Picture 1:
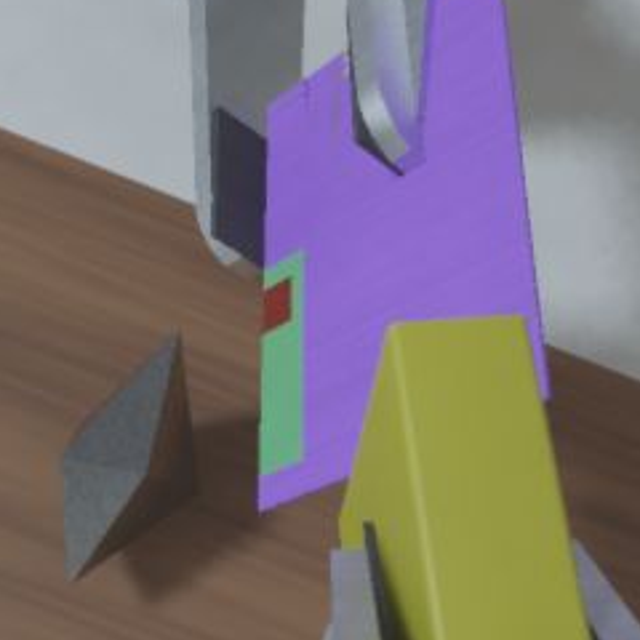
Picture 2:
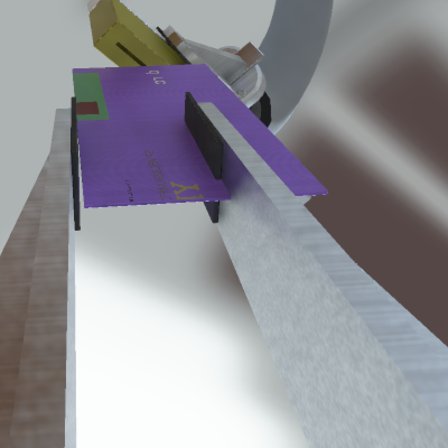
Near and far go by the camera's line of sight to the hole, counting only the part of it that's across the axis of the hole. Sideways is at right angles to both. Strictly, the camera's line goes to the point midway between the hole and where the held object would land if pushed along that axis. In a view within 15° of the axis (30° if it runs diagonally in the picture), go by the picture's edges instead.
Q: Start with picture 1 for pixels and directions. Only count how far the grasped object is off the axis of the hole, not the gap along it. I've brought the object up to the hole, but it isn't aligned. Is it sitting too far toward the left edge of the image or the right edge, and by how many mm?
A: The left edge, 4 mm

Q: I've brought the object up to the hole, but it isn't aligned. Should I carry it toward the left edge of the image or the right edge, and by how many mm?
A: The right edge, 4 mm

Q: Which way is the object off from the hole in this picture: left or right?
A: left

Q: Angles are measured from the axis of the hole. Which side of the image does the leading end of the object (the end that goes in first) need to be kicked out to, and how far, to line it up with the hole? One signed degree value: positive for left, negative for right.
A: -5°

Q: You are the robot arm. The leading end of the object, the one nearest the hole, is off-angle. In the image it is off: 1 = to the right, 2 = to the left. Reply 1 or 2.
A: 2

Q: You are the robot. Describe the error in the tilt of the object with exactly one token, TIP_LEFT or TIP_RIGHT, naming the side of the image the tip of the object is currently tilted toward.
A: TIP_LEFT

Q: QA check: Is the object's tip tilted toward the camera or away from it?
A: The tip is tilted 6° toward the camera.

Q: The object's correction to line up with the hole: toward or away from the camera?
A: Toward

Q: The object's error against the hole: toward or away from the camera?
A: Away
